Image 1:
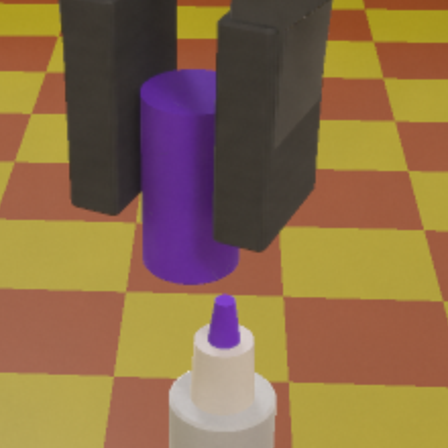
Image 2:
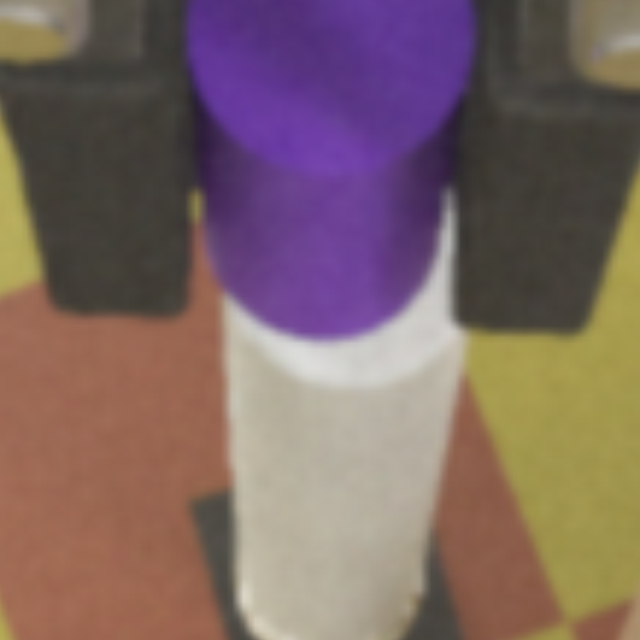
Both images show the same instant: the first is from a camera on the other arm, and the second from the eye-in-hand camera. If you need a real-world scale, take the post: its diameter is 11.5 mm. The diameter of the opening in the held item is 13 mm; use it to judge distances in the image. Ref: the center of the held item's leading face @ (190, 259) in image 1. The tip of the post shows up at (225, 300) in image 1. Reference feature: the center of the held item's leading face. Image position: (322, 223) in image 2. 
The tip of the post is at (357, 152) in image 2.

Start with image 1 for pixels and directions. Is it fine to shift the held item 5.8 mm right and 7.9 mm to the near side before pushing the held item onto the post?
No. That move goes the wrong way. Shift the held item 5.8 mm right and 7.9 mm to the far side. Then guide it straight on.
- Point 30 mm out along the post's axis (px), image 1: (229, 141)
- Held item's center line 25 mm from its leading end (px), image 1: (192, 116)
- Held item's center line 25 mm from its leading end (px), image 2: (328, 62)
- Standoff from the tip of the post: 13.2 mm
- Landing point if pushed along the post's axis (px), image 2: (320, 292)
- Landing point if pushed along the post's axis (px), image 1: (190, 326)
